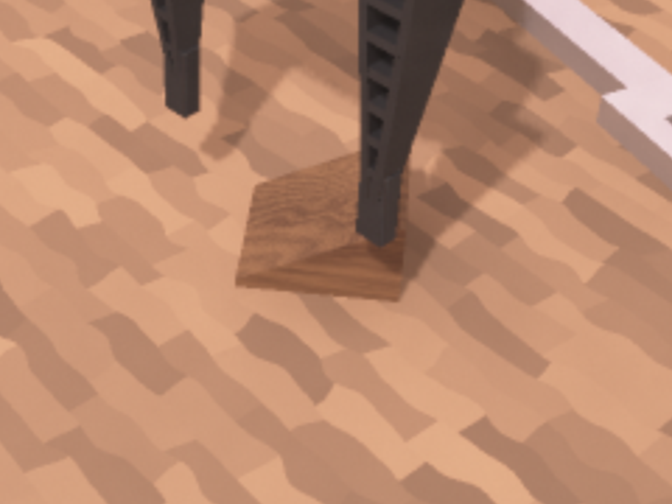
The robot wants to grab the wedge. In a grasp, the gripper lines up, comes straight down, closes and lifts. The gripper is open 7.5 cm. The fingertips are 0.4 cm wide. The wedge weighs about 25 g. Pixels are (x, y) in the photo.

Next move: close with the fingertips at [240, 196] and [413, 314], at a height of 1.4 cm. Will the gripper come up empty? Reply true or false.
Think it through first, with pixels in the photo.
Way in: clear.
The fingers overlap it by 0.6 cm from their tips.
They meet a corner or a slope.
That's too steep for friction to hold.
Answer: true
